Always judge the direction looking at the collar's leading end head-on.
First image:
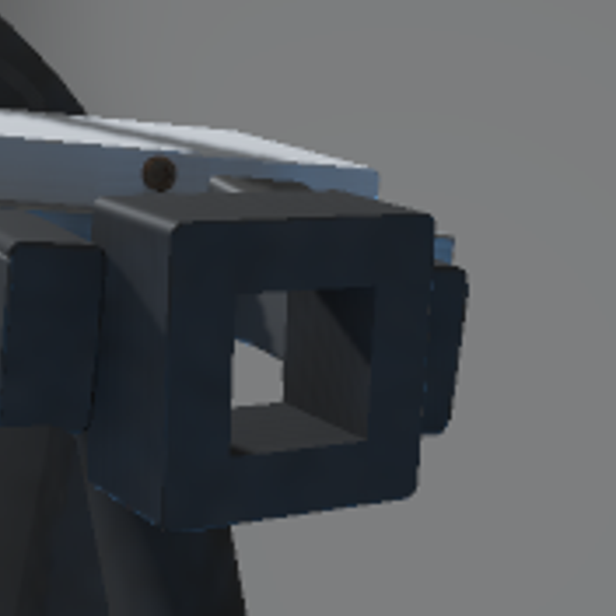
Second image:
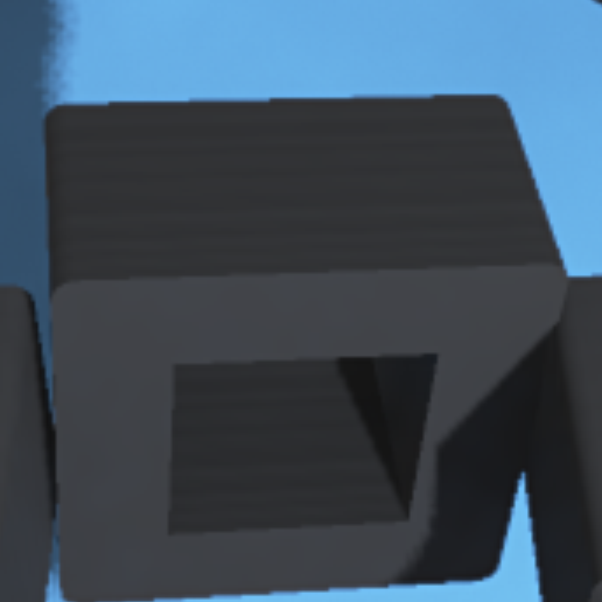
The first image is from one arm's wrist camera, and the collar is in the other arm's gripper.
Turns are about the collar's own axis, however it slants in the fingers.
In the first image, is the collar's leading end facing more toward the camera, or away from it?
Toward

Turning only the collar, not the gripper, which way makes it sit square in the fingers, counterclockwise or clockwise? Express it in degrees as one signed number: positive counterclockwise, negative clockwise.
-5
